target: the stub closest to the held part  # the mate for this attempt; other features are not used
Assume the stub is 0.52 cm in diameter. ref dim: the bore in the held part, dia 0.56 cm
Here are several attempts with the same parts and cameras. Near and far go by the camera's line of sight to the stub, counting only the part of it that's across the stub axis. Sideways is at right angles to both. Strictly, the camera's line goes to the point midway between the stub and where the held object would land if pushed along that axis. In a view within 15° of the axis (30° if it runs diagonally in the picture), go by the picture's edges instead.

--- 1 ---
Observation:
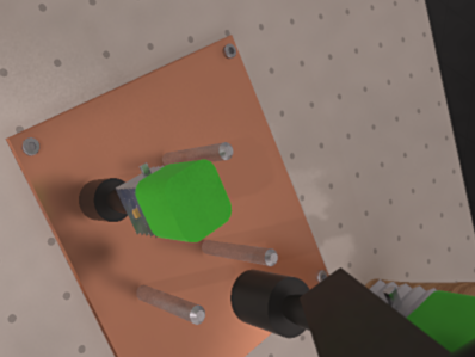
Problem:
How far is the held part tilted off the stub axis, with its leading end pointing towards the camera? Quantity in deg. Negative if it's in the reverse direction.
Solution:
-2.3
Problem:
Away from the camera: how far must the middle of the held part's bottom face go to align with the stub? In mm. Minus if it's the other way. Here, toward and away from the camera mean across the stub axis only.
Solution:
-2.9
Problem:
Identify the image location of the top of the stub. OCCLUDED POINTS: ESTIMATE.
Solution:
(200, 315)
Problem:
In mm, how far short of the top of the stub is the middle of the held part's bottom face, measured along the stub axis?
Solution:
13.0 mm

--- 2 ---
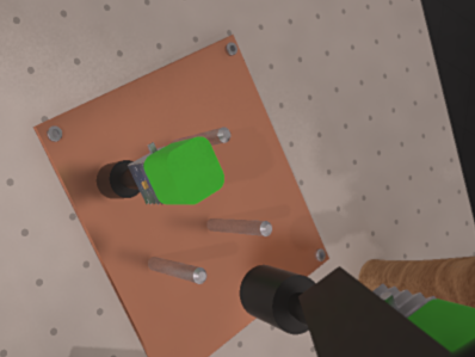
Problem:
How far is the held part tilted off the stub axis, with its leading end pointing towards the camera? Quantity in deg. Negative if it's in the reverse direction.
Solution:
-4.8
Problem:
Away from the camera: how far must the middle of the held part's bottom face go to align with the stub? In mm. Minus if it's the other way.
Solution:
1.5
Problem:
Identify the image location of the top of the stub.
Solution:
(202, 276)
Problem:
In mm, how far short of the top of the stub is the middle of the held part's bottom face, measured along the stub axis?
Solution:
27.5 mm

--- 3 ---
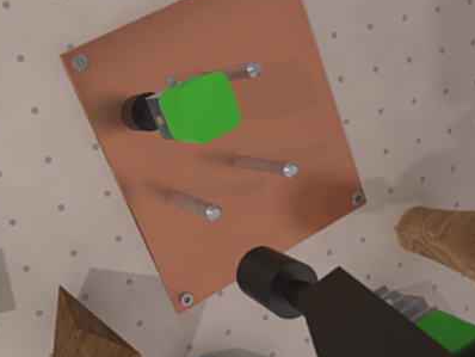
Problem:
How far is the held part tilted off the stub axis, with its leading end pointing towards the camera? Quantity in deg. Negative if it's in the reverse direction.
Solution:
1.8
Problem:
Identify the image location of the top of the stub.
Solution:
(215, 213)
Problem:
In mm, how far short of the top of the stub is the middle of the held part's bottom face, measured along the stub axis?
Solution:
28.7 mm

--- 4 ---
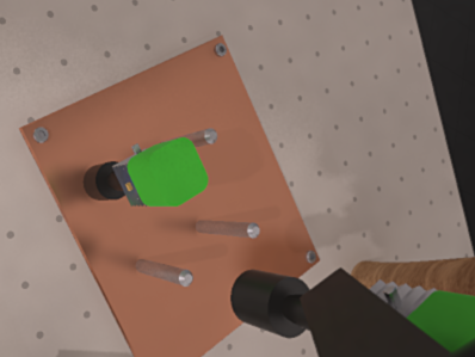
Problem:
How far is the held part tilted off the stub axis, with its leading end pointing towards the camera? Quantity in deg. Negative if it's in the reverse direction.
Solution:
0.0
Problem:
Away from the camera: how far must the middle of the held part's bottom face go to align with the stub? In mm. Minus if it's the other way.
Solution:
0.0
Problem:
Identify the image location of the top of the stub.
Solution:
(188, 278)
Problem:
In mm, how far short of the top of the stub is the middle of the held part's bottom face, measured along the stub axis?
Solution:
28.1 mm

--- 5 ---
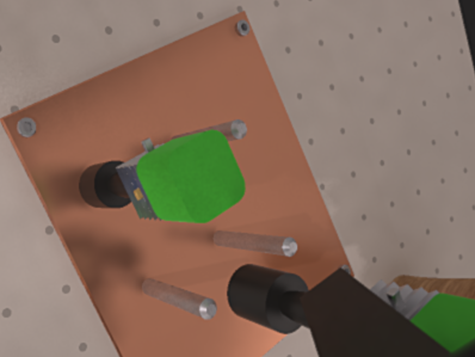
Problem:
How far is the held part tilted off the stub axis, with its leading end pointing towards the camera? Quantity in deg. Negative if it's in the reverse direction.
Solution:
2.0
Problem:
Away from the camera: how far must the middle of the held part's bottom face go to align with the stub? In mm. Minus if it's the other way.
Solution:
-7.5
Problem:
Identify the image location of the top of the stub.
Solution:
(211, 309)
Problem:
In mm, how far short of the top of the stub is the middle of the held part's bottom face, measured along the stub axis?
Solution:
2.1 mm

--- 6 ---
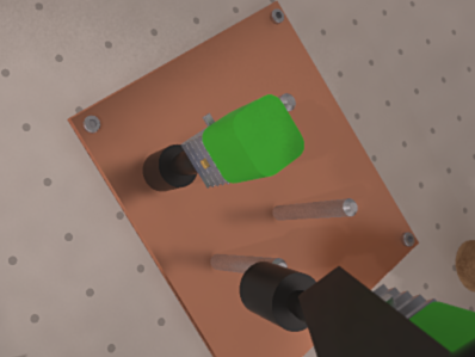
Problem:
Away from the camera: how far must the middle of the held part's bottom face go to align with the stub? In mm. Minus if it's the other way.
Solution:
7.4
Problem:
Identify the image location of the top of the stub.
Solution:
(282, 268)
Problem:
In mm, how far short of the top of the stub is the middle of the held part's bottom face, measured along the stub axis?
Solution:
1.8 mm

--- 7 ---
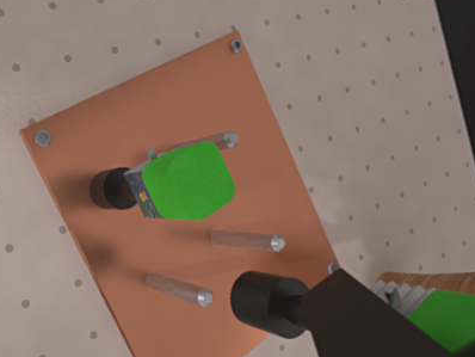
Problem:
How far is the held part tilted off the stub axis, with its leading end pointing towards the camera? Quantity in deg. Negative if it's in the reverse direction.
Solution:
0.1
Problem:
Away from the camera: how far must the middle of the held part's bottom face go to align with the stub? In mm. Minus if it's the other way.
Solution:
-1.4
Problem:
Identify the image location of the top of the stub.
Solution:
(208, 298)
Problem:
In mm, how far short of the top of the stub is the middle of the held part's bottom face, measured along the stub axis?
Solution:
14.4 mm
